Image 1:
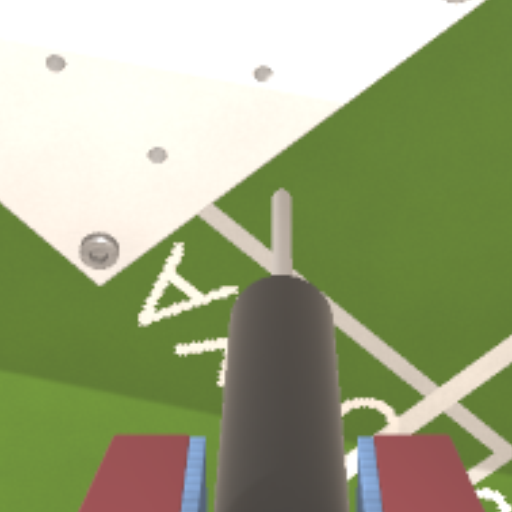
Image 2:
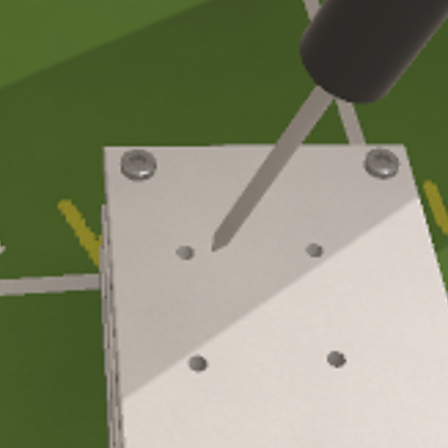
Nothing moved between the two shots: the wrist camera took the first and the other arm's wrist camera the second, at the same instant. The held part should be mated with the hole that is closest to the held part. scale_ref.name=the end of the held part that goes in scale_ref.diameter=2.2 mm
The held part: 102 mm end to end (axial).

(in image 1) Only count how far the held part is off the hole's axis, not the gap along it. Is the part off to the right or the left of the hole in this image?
The right

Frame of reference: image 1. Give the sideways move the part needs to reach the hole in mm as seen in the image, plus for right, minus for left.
-2.6 mm

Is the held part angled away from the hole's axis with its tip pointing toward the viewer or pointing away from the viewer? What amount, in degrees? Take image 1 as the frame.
17° away

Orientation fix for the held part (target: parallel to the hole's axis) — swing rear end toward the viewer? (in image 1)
No

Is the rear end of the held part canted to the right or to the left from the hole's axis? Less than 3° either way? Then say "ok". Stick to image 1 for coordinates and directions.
ok
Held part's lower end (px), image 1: x=281, y=189
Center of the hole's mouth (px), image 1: x=263, y=74
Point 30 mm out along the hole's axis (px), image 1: x=261, y=198
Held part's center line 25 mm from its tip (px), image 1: x=281, y=264
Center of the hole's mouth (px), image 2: x=197, y=363
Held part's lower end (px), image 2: x=212, y=250
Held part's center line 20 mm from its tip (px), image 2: x=270, y=168
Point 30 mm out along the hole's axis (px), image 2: x=218, y=232
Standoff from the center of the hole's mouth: 29.5 mm
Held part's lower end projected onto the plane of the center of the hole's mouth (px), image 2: x=193, y=378
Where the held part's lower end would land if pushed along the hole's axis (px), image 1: x=281, y=67
